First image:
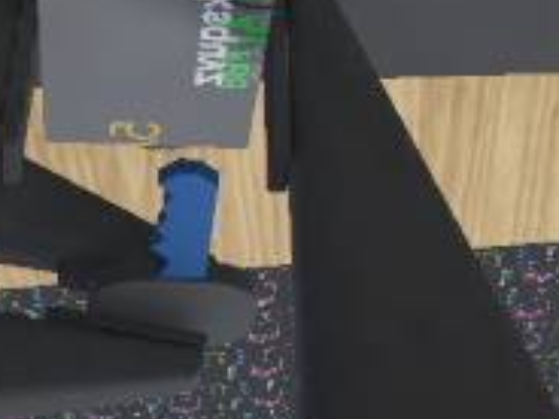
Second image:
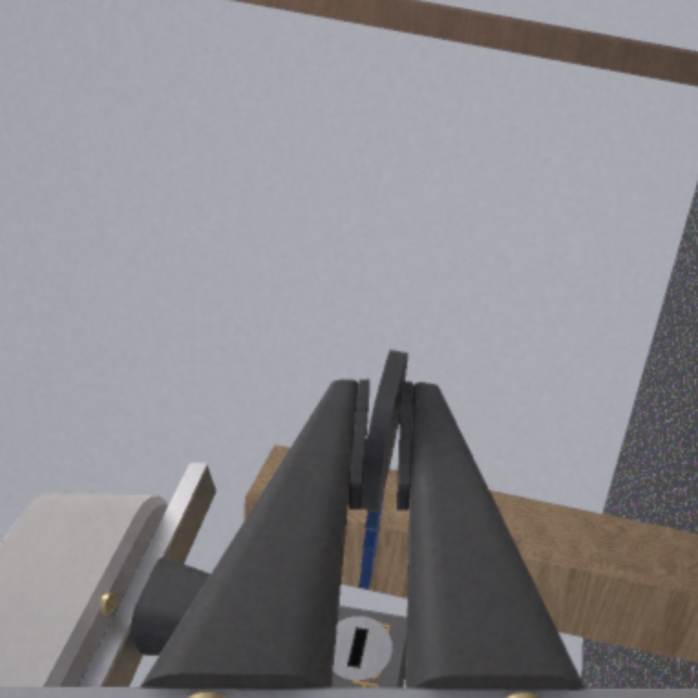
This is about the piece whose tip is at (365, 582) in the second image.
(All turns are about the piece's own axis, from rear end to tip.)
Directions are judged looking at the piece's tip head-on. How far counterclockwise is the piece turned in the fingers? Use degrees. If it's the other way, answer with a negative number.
+8

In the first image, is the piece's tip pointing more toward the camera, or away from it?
Toward
